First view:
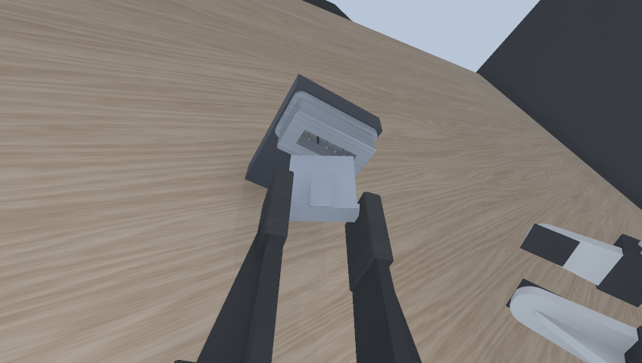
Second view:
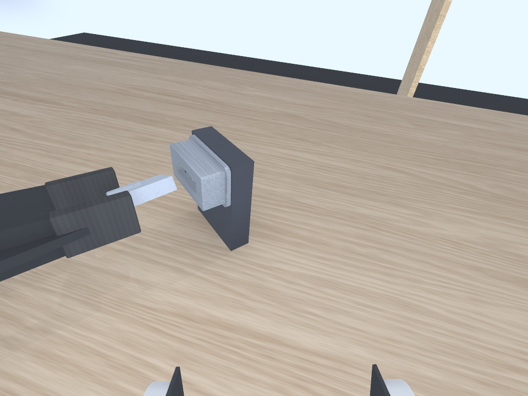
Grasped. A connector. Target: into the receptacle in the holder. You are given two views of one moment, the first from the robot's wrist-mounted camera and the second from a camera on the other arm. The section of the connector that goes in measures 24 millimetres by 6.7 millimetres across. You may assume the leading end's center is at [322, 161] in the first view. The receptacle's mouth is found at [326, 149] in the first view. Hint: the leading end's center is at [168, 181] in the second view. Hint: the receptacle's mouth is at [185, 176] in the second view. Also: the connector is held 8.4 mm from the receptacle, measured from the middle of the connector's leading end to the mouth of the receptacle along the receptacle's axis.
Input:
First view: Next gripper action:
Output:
Tilt the connector's back end 4° to the near side, pivoting on its leading end. Roll it 29° clockwise, as seen from its back end. Shift the connector 1.9 mm right. Then slide it straight in.

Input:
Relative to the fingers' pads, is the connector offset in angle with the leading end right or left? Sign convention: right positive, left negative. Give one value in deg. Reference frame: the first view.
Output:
-1

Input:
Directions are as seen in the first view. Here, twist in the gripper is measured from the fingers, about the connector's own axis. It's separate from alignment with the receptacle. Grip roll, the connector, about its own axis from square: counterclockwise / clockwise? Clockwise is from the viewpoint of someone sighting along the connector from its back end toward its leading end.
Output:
Counterclockwise

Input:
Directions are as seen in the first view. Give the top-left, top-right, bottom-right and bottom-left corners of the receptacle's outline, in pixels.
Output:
[304, 129], [356, 155], [347, 167], [295, 143]

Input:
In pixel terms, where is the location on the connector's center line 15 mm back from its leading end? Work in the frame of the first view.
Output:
[321, 188]

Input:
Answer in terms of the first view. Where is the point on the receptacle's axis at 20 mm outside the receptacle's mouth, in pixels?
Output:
[327, 180]

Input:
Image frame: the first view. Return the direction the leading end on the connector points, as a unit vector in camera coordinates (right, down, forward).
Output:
[0.02, -0.69, 0.72]

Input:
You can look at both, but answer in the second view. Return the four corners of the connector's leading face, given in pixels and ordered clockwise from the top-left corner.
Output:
[160, 174], [172, 175], [177, 189], [164, 186]

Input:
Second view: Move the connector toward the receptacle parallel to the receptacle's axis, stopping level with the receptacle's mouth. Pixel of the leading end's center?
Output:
[184, 176]

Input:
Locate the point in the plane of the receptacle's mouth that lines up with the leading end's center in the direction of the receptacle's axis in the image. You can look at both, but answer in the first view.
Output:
[322, 149]
